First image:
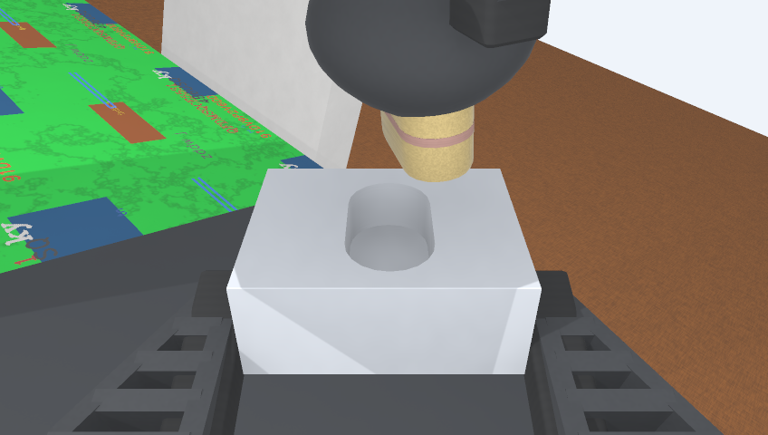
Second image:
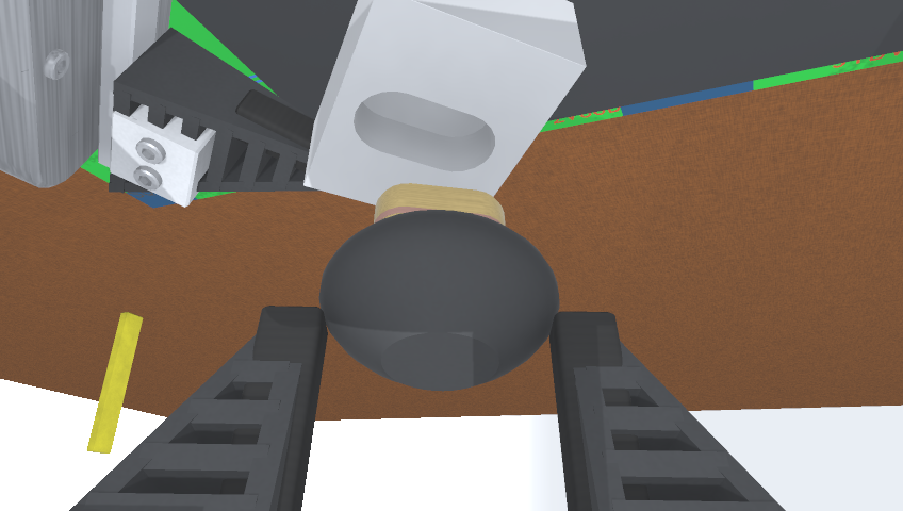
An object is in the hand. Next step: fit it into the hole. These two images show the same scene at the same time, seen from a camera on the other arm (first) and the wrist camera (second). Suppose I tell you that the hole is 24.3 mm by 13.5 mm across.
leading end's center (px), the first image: (425, 148)
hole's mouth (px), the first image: (389, 222)
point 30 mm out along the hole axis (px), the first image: (390, 28)
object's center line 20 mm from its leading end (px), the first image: (419, 16)
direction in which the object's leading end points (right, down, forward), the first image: [0.09, 0.81, 0.58]
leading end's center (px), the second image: (440, 209)
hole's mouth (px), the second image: (425, 134)
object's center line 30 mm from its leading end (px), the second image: (440, 361)
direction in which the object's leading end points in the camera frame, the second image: [-0.01, -0.73, 0.68]
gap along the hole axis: 10 mm
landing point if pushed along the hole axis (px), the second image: (440, 164)
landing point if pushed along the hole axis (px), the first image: (423, 205)

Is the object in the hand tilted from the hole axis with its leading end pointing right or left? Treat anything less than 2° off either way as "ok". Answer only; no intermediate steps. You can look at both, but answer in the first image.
right

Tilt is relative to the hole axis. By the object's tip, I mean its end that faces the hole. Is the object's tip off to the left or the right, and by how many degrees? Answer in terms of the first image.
The right, 5°

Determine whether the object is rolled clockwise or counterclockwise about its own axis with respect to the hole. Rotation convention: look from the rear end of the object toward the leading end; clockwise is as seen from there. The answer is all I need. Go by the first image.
counterclockwise

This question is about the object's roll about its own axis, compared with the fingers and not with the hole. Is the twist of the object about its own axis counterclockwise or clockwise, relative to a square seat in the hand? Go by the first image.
clockwise

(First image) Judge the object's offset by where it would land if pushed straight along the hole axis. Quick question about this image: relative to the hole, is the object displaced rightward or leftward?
It's displaced rightward.

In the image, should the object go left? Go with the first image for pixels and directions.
Yes

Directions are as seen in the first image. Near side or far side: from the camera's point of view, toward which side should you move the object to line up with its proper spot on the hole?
Near side

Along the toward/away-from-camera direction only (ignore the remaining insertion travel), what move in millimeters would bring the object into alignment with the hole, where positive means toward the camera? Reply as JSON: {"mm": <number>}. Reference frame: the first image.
{"mm": 5}

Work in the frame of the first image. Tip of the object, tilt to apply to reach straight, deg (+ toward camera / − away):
2°
